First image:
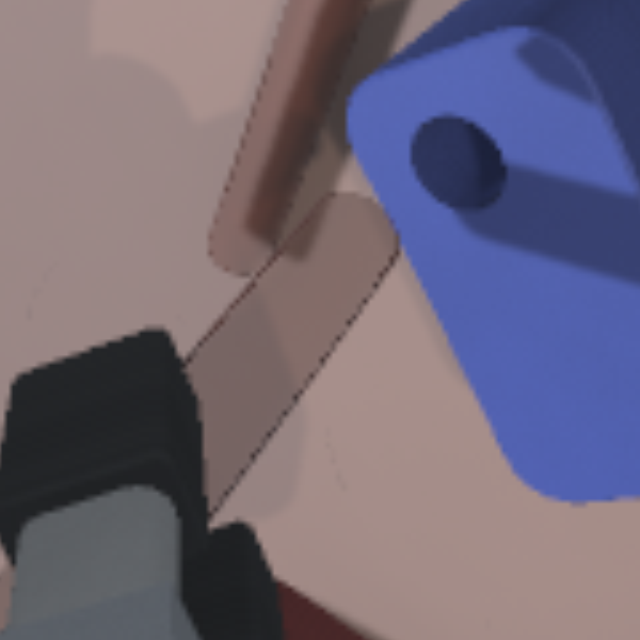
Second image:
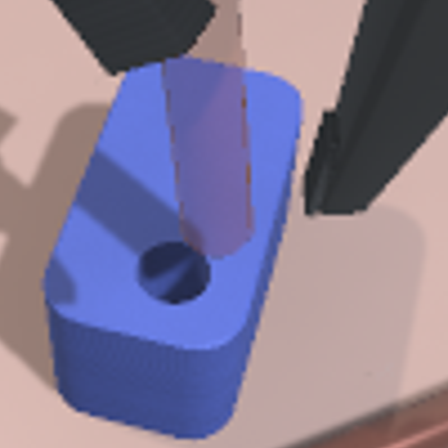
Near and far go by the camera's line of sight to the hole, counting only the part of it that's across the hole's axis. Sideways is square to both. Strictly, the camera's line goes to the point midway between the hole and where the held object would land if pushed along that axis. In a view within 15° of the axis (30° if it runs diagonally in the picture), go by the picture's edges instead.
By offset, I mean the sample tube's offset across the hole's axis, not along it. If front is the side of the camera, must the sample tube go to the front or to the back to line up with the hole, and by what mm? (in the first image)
To the front, 7.5 mm.
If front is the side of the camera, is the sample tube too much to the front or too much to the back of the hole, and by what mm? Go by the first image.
Too much to the back, 7.5 mm.
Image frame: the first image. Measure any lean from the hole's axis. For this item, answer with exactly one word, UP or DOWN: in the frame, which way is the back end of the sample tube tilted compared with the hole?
DOWN
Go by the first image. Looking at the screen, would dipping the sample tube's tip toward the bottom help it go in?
Yes
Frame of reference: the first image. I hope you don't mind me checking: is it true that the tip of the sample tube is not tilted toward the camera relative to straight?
Yes
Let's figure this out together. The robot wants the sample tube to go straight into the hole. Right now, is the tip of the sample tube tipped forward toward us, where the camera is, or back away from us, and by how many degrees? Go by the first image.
Back away from us, 5 degrees.
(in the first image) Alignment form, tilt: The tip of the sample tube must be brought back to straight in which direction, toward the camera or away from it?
The tip must be brought back 5° toward the camera.
